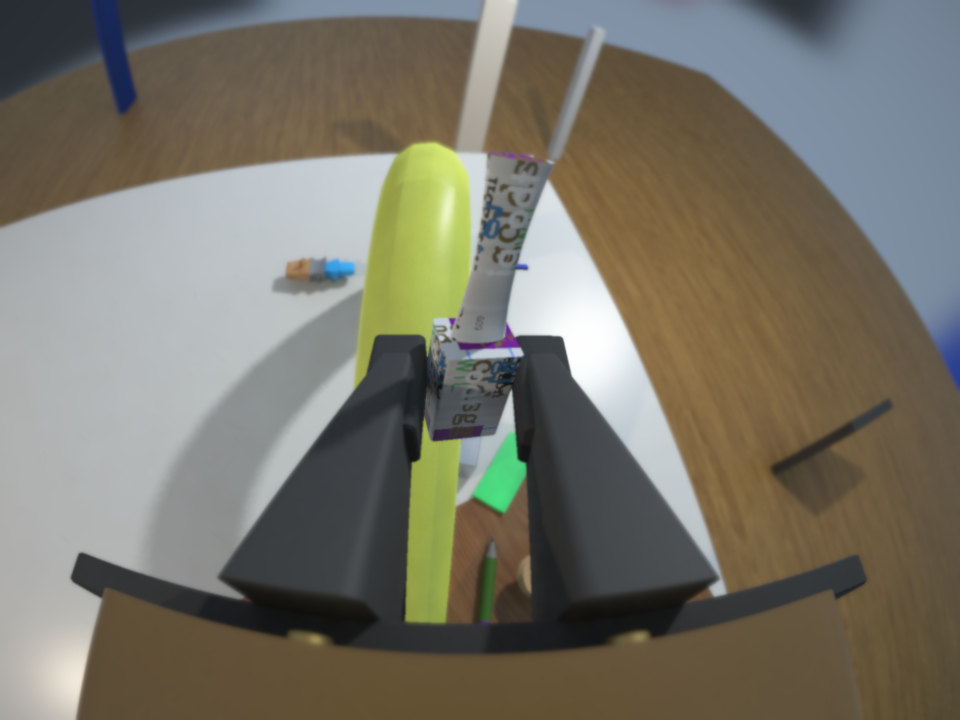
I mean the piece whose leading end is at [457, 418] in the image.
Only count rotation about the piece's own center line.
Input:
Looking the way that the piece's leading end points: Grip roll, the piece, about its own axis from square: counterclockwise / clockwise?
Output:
Counterclockwise

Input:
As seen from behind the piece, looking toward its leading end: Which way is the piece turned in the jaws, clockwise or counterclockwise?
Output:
Counterclockwise

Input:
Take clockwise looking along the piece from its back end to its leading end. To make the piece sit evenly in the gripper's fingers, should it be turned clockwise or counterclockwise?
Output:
Clockwise

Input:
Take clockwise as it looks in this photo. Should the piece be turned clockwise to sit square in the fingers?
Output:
Yes
